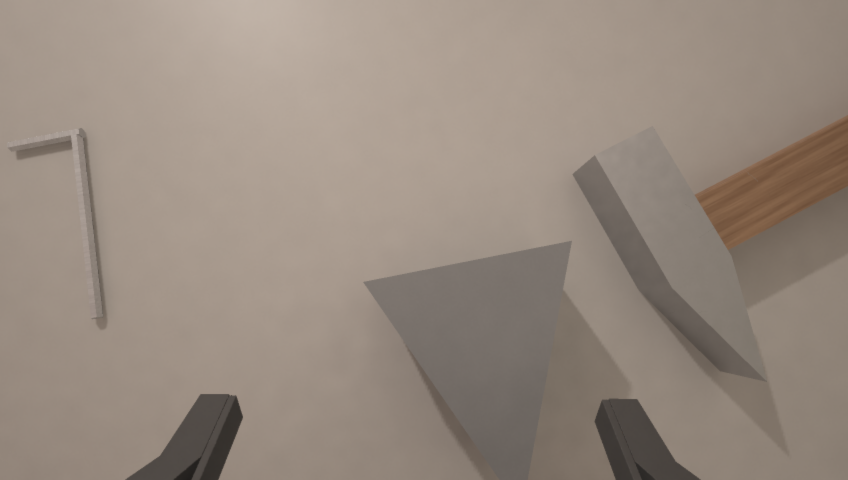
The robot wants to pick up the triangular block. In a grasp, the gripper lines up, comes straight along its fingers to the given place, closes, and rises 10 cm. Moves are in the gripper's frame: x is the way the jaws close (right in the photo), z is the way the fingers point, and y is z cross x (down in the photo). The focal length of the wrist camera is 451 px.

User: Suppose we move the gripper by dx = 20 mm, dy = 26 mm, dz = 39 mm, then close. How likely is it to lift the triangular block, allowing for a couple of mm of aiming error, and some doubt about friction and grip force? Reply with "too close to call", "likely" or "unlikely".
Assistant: likely

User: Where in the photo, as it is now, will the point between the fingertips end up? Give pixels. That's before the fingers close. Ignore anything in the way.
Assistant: [473, 363]

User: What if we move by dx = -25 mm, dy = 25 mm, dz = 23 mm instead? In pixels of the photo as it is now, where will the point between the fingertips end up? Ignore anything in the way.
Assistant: [346, 397]

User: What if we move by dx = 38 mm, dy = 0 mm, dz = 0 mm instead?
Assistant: [561, 409]

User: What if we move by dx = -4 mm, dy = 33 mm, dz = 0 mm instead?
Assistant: [404, 477]

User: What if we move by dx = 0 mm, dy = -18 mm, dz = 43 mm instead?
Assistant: [421, 259]

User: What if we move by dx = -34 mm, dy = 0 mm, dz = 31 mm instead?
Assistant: [315, 326]
